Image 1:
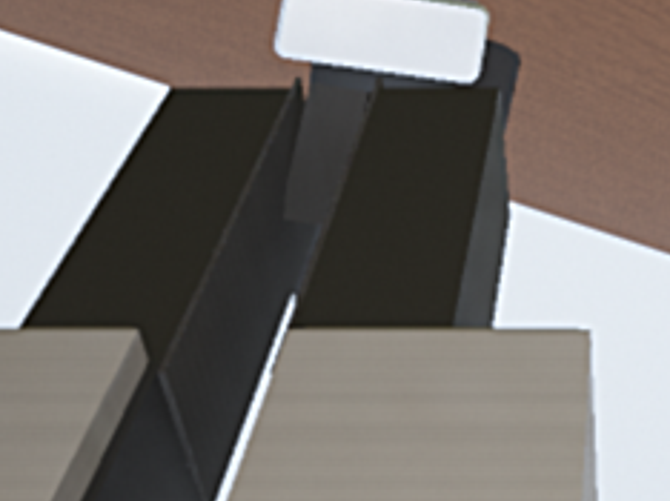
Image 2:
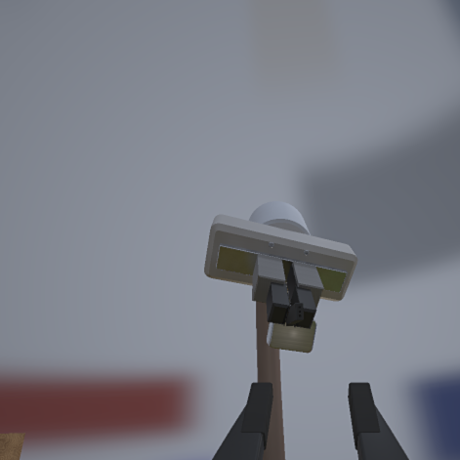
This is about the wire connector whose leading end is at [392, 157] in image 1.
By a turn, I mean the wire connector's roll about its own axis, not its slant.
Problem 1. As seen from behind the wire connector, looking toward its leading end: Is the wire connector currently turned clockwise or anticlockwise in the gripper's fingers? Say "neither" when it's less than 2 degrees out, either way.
Clockwise
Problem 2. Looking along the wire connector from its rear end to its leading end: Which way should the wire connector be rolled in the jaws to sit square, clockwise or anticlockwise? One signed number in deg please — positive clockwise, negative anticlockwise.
-9
